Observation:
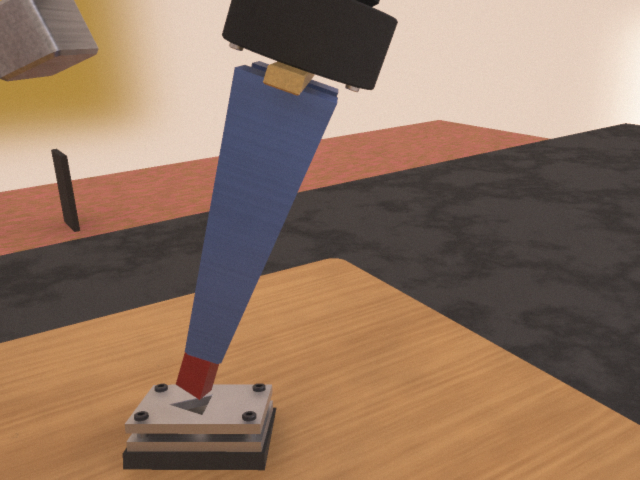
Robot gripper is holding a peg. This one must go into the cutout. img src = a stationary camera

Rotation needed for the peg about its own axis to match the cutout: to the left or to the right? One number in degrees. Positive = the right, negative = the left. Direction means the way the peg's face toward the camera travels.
6
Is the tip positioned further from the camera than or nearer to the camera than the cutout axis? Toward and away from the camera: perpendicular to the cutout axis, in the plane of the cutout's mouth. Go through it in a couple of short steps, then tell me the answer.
Tip at (195, 391), cutout at (194, 404)
Gap along the axis ≈ 13.2 mm
Pushed straight in, it lands at (197, 420)
Its miss has a component of 15.8 px nearer to the camera
Scale that way ≈ 1.01 px/mm
Offset = 15.8 / 1.01 = 15.6 mm
Answer: Nearer
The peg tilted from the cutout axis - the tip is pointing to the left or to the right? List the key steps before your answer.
Tip at (195, 391)
10 mm back along its center line: (202, 369)
If it were straight, that would be at (194, 369)
The difference has a component of 8.0 px to the right
At about 2.41 px/mm, that's 8.0 / 2.41 = 3.3 mm
Its tail end leans asin(3.3 / 10) = 19° that way, so its tip points to the left
Answer: Left
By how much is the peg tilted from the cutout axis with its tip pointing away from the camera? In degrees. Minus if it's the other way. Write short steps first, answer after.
Tip at (195, 391)
10 mm back along its center line: (202, 369)
If it were straight, that would be at (194, 369)
The difference has a component of 0.6 px further from the camera
At about 0.9 px/mm, that's 0.6 / 0.9 = 0.7 mm
Its tail end leans asin(0.7 / 10) = 4° that way, so its tip points nearer to the camera
Answer: -4
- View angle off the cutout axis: 65°
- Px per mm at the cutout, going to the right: 2.3
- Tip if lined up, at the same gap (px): (192, 377)
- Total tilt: 20°
